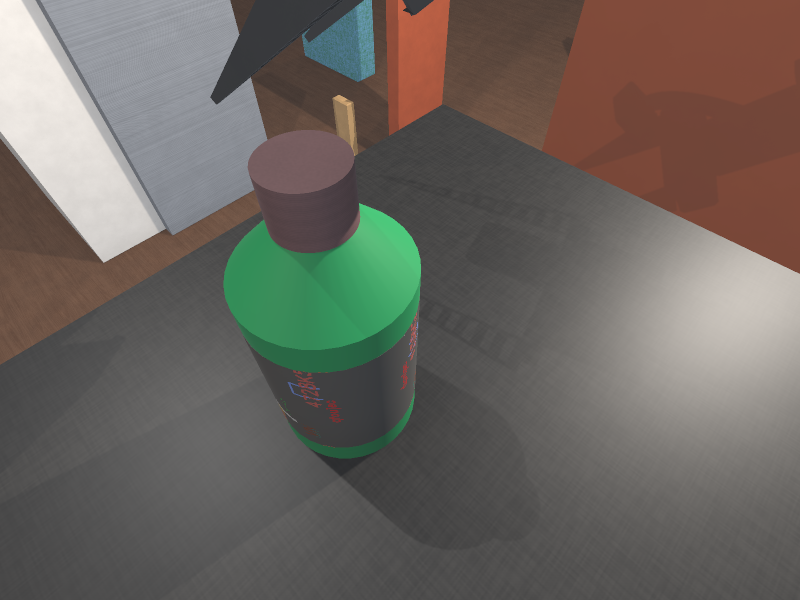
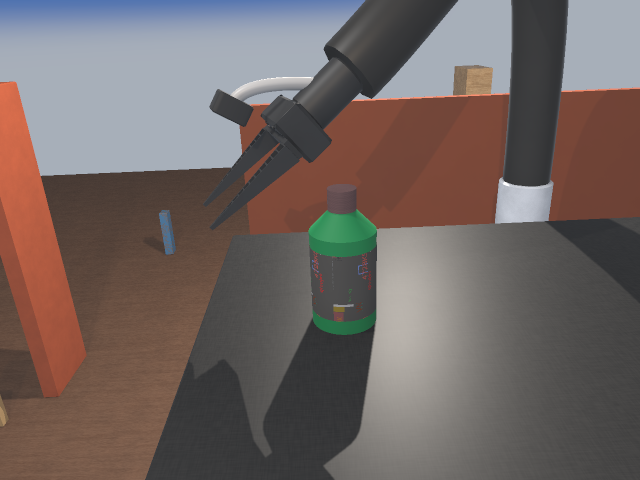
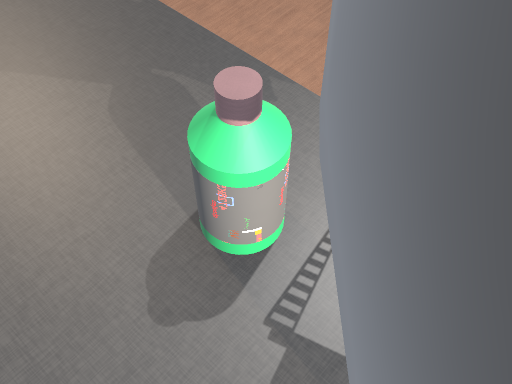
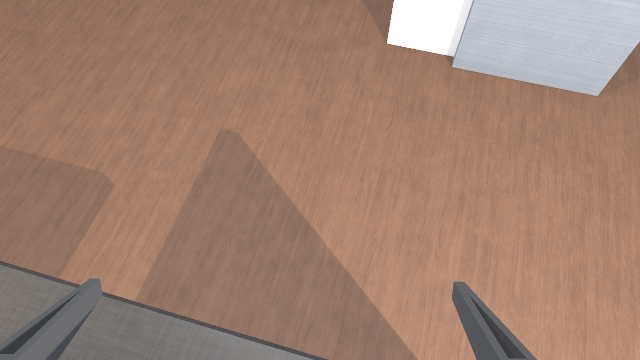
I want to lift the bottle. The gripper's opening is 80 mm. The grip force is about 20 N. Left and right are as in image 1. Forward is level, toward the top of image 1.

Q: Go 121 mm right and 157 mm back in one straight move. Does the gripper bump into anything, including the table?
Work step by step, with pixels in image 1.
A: Path of the gripper's tip: [265, 66] to [523, 276]
Height above the table: 91 mm to 91 mm
After 102 mm, a finger hits the bottle at [338, 202].
Answer: Yes
